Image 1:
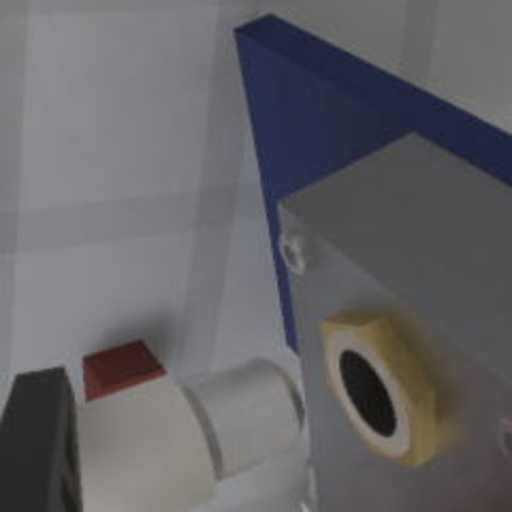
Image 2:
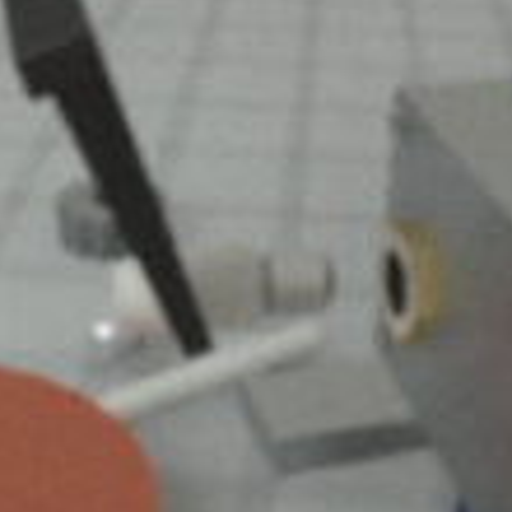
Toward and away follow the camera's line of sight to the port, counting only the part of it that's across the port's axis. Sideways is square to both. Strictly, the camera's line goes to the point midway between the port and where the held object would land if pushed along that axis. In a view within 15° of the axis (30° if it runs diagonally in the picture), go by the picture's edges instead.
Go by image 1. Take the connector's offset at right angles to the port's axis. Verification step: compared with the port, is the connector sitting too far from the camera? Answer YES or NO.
NO

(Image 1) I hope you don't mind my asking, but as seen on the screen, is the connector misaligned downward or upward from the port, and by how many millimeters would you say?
Upward, 4.6 mm

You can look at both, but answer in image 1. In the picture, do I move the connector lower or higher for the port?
Move it lower in the picture.

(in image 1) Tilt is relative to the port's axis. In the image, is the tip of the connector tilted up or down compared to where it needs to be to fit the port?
down
